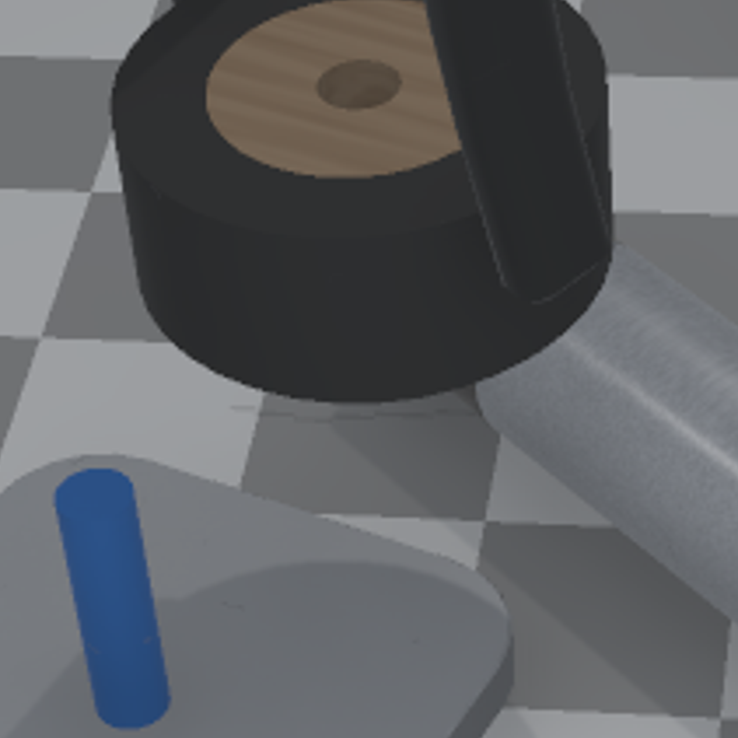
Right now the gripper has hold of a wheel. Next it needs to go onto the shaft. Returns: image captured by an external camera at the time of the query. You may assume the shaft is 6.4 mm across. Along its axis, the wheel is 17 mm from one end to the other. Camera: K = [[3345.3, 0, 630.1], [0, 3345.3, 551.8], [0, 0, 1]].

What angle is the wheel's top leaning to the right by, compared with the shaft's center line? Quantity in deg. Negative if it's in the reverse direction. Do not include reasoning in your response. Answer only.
0

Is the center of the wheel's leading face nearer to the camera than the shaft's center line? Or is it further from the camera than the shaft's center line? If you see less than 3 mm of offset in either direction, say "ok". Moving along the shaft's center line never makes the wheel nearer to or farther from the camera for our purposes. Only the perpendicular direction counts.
further

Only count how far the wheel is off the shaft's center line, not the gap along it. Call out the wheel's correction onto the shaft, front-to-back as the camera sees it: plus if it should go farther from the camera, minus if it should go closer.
-14 mm

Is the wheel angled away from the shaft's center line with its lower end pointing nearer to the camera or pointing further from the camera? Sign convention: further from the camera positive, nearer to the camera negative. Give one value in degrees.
0

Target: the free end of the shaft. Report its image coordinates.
(93, 494)

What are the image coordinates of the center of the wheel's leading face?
(376, 254)

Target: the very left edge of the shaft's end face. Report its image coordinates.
(54, 500)

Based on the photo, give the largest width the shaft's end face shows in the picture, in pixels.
81

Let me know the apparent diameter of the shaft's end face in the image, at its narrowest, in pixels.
52

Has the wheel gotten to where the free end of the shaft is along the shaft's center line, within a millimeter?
no

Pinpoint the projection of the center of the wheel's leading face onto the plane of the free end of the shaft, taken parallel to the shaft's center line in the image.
(385, 339)

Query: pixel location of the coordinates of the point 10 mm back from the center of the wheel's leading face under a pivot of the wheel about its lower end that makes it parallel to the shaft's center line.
(366, 156)
